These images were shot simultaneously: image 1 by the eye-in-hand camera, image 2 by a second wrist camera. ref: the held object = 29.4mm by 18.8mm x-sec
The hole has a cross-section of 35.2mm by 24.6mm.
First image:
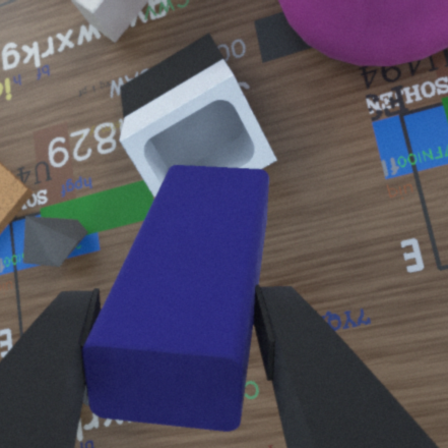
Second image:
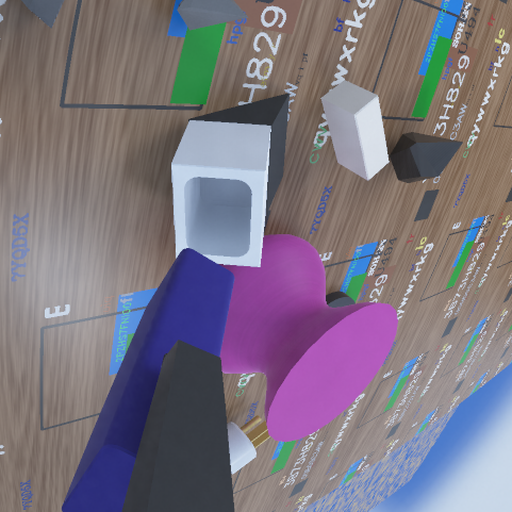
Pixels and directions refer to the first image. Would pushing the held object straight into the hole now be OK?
Not yet. Tilt the held object's tail end 12.7° right and 3.7° towards the camera, pivoting on its tip. Roll it 28.8° counterclockwise, as seen from its tail end. Shift the held object 3 mm left and 4 mm towards the camera. Then guide it straight in.
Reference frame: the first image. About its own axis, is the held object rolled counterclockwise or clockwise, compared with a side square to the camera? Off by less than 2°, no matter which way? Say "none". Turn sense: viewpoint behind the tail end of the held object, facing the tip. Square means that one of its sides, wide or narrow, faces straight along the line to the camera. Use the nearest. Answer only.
counterclockwise
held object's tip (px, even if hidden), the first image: [217, 196]
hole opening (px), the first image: [199, 150]
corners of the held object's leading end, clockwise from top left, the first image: [168, 165], [268, 170], [265, 226], [170, 221]
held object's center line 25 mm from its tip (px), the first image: [205, 237]
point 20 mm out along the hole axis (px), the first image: [202, 167]
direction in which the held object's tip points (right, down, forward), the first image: [0.16, -0.54, 0.83]
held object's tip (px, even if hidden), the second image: [189, 294]
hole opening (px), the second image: [217, 218]
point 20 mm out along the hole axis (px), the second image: [210, 252]
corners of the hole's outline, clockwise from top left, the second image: [183, 175], [252, 180], [249, 258], [186, 253]
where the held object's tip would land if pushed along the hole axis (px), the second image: [206, 221]
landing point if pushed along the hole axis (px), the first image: [208, 158]
